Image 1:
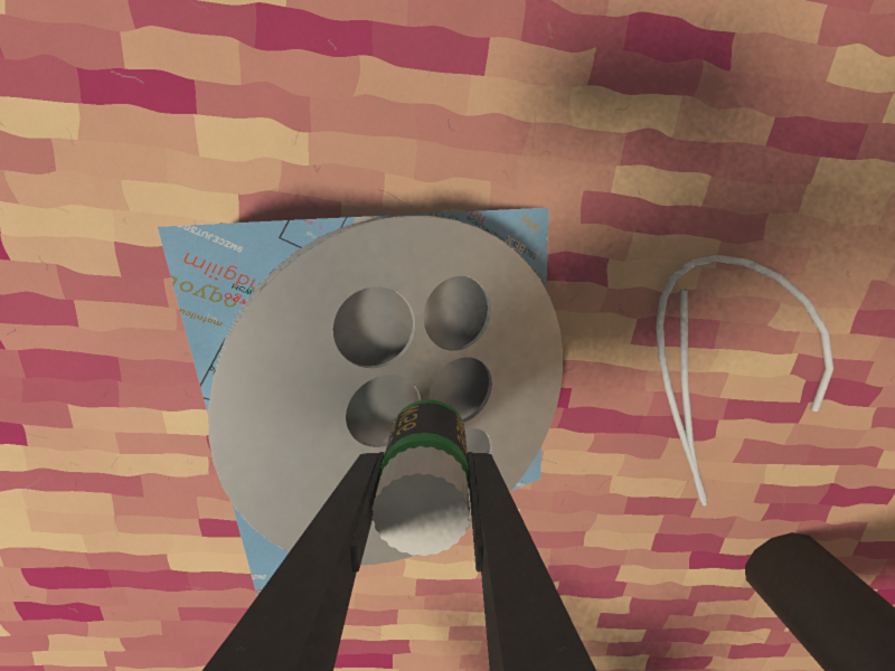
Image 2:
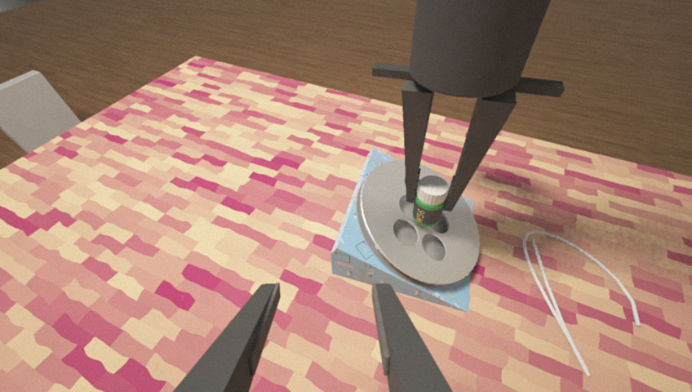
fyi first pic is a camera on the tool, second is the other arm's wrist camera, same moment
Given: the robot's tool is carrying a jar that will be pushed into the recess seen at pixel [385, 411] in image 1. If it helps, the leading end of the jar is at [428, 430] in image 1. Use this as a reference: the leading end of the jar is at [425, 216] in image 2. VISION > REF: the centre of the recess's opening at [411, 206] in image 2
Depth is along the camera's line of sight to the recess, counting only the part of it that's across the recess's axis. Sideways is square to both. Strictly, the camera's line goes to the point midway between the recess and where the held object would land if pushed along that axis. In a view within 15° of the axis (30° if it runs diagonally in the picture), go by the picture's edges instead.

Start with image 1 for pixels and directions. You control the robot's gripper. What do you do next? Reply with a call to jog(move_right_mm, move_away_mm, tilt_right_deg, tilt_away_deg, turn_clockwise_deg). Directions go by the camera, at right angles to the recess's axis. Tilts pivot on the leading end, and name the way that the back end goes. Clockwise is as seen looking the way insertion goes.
jog(-7.9, -13.8, 22, 15, 0)
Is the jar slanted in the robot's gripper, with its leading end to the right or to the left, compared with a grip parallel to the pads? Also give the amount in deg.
0°
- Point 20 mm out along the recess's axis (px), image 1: [404, 439]
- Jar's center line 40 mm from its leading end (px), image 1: [421, 508]
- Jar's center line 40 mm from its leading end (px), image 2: [433, 187]
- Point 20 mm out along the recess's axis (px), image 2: [423, 196]
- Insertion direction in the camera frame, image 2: [-0.37, 0.51, 0.78]
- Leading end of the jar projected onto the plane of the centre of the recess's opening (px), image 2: [422, 219]
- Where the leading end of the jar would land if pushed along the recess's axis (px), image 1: [422, 422]
